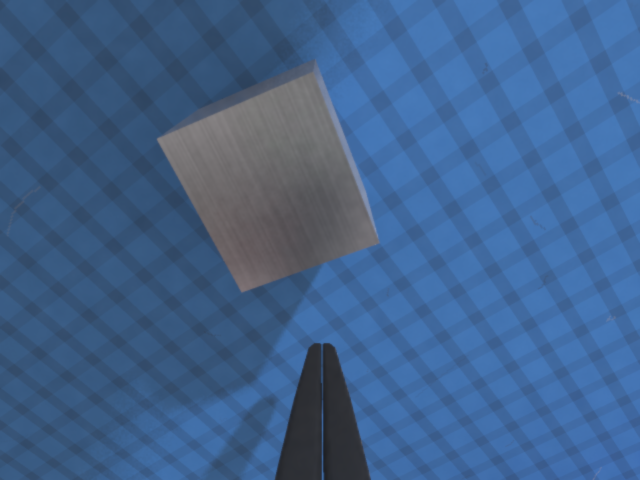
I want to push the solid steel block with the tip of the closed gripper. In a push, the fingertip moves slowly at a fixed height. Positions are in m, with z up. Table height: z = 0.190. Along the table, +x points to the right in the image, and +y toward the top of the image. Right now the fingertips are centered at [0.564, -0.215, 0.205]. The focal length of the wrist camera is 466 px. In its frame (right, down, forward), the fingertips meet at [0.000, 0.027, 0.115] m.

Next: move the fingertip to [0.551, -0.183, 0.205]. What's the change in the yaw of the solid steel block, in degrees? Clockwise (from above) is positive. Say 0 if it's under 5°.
16
